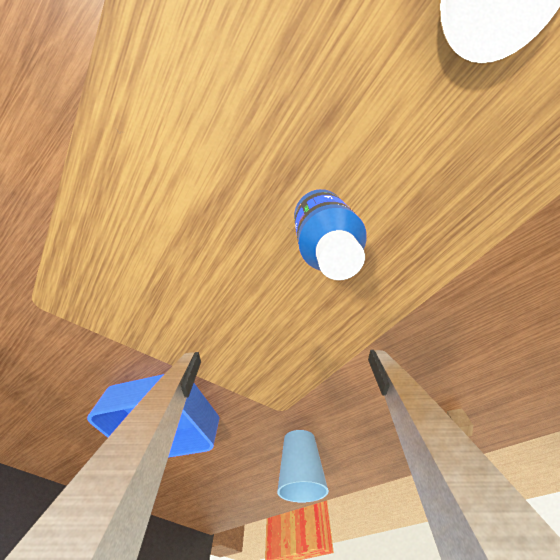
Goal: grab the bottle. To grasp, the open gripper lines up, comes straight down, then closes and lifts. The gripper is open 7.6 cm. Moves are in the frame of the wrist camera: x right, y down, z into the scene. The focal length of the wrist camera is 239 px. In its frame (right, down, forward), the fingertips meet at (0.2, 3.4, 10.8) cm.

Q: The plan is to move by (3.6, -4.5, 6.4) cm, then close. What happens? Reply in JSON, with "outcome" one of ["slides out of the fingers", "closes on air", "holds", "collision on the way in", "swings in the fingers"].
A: {"outcome": "slides out of the fingers"}
